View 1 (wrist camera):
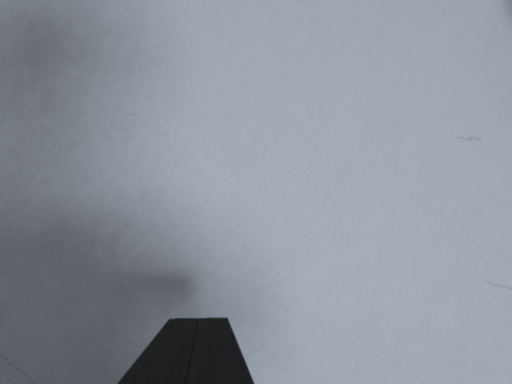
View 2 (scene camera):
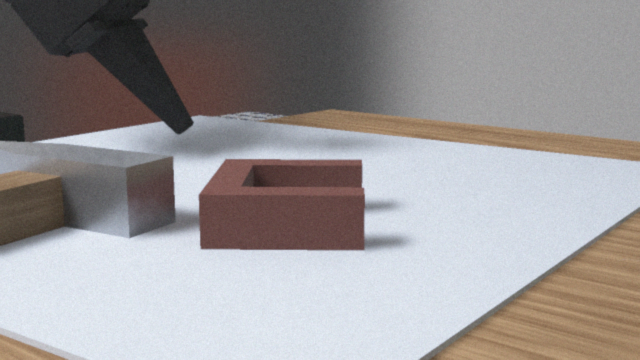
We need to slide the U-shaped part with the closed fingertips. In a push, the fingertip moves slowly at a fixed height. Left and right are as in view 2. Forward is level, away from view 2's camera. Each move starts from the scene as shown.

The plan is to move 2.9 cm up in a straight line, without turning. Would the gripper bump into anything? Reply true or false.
false

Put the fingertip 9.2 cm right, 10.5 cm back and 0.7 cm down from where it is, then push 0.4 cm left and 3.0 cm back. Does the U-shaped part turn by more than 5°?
Yes

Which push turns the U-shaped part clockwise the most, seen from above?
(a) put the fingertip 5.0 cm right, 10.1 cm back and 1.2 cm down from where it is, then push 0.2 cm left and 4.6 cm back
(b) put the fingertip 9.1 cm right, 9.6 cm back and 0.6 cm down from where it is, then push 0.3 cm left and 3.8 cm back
(b)

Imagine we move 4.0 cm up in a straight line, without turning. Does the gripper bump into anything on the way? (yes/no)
no

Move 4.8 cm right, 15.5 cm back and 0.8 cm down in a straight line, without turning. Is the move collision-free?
No.
